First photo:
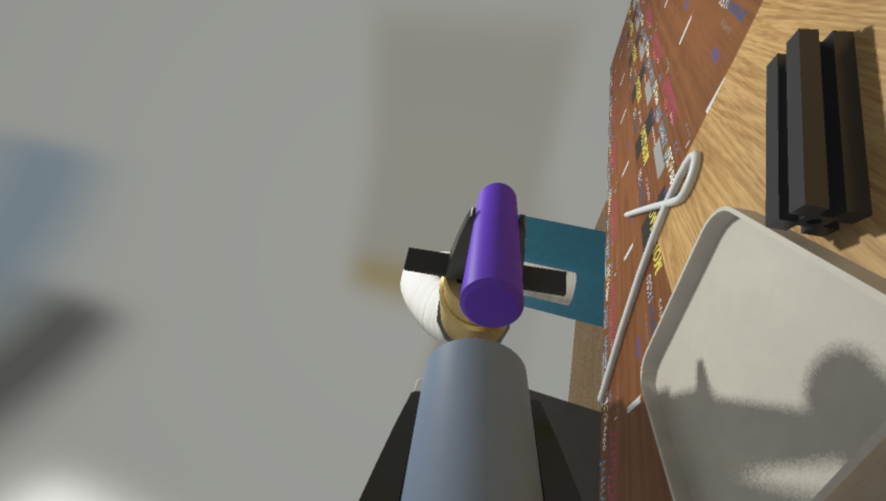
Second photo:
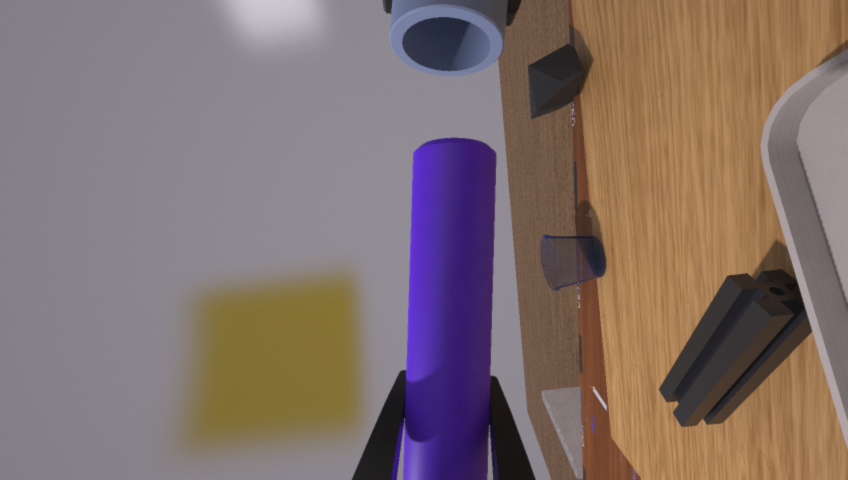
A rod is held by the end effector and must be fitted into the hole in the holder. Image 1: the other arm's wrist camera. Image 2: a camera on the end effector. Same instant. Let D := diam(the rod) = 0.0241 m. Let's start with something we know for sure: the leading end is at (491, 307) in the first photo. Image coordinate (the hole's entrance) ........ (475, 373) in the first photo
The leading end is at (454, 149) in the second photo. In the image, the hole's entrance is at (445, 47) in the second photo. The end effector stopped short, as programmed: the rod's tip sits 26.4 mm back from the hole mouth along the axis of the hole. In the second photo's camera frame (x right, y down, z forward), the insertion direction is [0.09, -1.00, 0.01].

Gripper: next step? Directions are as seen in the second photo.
Swing the rod's back end 3.2 degrees left, pivoting on its leading end. Move the rod 4.9 mm left and 5.0 mm towards the camera. Then slide it straight in.
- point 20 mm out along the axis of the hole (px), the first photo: (476, 328)
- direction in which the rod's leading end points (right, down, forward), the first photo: [-0.16, 0.51, -0.85]
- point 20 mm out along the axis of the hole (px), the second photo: (439, 119)
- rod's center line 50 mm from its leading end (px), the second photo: (449, 320)
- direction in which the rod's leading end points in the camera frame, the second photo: [0.03, -1.00, 0.01]
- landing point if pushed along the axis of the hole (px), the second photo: (462, 59)
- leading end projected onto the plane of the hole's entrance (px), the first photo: (492, 364)
